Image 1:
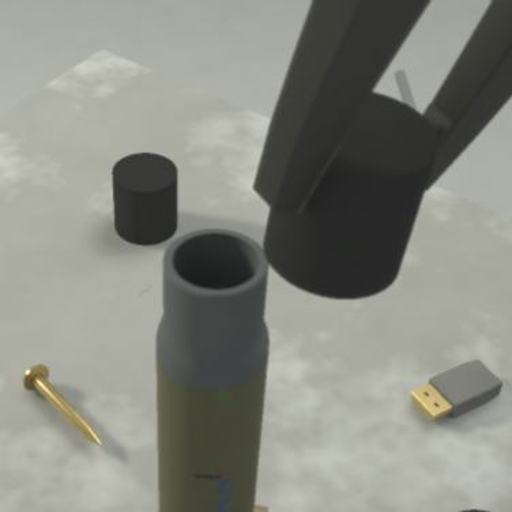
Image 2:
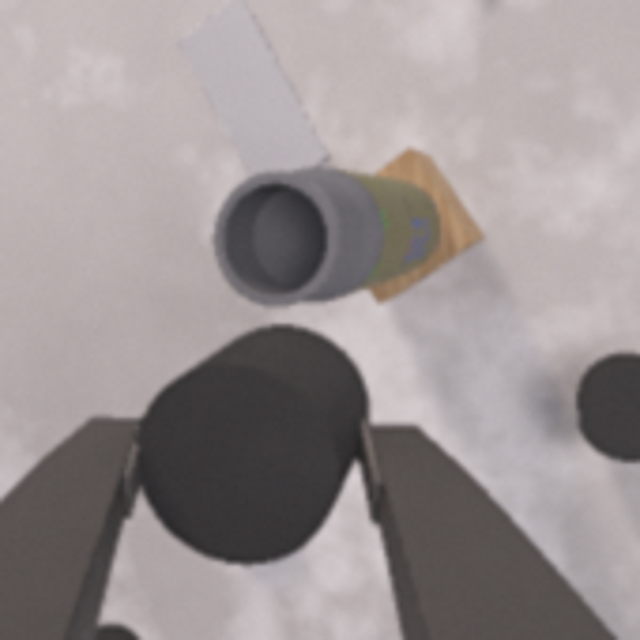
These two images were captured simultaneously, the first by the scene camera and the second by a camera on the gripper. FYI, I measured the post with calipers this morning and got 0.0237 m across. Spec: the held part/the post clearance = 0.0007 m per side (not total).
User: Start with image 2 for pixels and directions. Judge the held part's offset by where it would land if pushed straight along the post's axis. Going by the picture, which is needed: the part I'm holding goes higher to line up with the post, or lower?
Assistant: higher
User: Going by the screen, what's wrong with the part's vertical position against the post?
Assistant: It's low
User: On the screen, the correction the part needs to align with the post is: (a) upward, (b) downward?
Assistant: (a) upward
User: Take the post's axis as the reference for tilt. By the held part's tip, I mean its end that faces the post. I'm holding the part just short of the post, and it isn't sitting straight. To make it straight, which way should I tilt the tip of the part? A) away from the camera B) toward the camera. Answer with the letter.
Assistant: B
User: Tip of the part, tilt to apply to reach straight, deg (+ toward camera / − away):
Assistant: 3°
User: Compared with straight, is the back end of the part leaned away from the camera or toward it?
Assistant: Toward the camera
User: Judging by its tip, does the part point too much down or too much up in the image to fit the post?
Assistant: up
